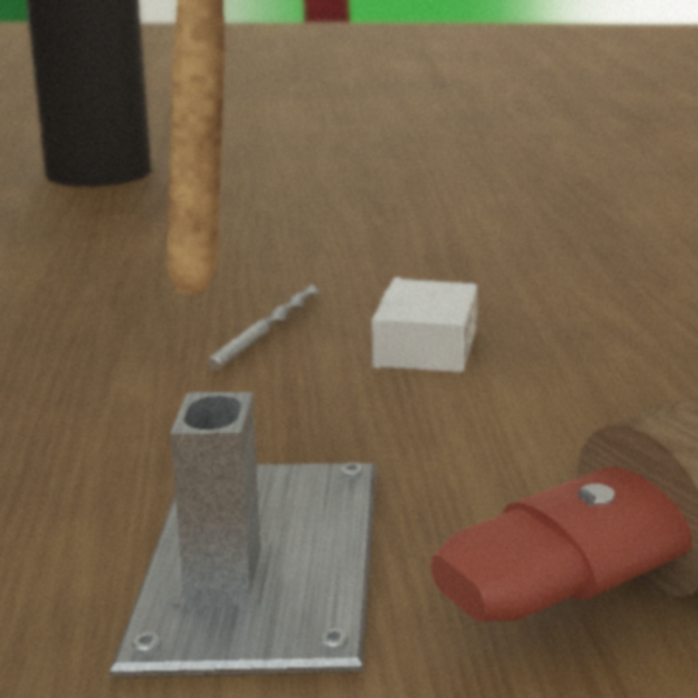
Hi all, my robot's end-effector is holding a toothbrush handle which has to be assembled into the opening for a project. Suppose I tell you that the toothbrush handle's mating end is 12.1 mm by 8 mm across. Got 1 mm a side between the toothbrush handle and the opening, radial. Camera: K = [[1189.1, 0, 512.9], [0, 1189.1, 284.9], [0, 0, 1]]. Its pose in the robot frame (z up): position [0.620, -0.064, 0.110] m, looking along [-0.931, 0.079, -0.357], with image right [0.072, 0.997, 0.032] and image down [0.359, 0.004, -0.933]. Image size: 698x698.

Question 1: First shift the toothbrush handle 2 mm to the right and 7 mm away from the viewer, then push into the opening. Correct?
Not yet. Tilt the toothbrush handle's rear end 5.4° to the left and 6.0° toward the viewer, pivoting on its leading end. Then make that move, and slide it straight in.
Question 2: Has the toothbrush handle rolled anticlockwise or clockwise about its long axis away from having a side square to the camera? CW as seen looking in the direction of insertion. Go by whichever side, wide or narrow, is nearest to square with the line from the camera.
clockwise
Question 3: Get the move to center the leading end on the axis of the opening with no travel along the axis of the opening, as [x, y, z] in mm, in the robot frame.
[-7.2, 1.0, 0.0]
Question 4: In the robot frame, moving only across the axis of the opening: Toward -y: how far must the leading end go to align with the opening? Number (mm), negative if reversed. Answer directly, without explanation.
-1
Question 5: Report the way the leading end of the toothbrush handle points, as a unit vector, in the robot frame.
[0.12, -0.07, -0.99]
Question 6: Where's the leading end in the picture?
(191, 288)
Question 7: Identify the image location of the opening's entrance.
(213, 412)
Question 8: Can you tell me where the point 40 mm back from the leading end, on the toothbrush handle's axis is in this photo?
(199, 60)
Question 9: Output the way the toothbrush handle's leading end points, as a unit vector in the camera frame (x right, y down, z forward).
[-0.09, 0.97, 0.24]
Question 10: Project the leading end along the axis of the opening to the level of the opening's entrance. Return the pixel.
(201, 430)
